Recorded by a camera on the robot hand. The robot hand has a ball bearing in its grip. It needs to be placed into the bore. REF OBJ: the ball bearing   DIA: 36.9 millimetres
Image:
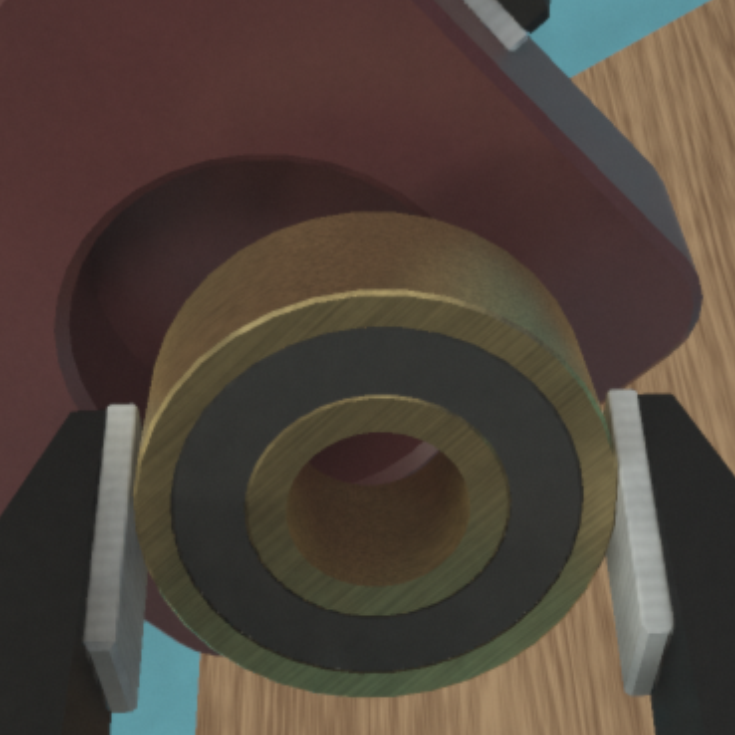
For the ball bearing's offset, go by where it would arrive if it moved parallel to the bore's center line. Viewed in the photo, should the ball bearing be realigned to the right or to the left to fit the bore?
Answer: Left
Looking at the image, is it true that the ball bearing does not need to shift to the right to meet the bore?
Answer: Yes
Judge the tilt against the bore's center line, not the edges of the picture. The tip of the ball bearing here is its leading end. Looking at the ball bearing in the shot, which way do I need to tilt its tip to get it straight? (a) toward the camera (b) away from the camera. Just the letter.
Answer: a
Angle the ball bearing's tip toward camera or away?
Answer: toward
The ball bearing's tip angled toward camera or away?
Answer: away
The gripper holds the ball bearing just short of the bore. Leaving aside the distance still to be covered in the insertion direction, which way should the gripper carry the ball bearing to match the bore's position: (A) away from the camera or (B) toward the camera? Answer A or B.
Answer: A
